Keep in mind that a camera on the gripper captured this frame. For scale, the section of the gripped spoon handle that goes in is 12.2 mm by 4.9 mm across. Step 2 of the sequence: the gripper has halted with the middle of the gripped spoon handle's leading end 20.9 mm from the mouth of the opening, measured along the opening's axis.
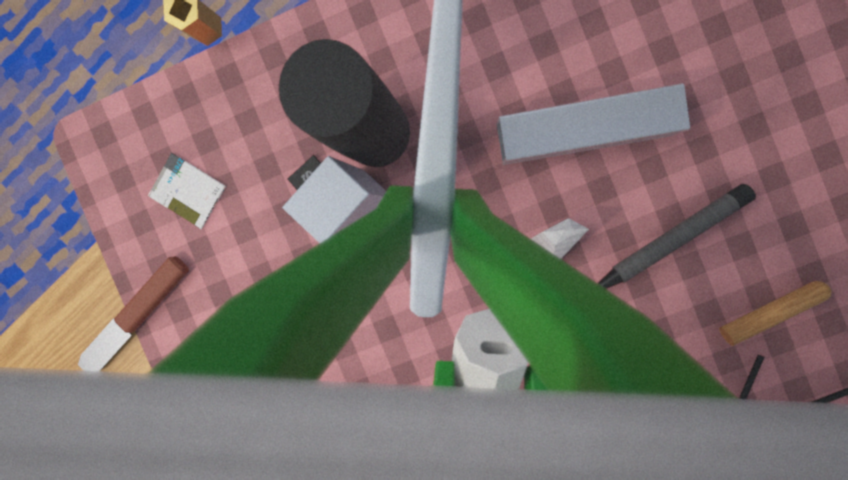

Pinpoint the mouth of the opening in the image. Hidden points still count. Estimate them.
(496,347)
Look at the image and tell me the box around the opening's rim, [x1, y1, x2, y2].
[480, 340, 512, 354]
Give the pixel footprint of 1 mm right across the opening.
2.4
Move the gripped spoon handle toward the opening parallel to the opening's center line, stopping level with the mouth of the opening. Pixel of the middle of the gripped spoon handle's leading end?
(423,344)
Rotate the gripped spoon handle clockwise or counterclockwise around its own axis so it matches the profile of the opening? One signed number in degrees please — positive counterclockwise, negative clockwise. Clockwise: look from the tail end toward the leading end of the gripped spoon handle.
0.6
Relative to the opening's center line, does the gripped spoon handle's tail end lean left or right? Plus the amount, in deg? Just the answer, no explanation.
right, 0.8°
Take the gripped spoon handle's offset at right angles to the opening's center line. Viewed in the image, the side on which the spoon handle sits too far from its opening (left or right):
Left
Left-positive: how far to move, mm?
-30.1 mm
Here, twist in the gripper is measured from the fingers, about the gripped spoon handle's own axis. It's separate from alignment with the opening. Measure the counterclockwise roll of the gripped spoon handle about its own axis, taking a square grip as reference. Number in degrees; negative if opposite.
-0.6
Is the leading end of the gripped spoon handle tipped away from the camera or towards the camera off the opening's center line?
away
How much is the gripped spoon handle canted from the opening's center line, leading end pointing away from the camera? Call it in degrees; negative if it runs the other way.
4.2
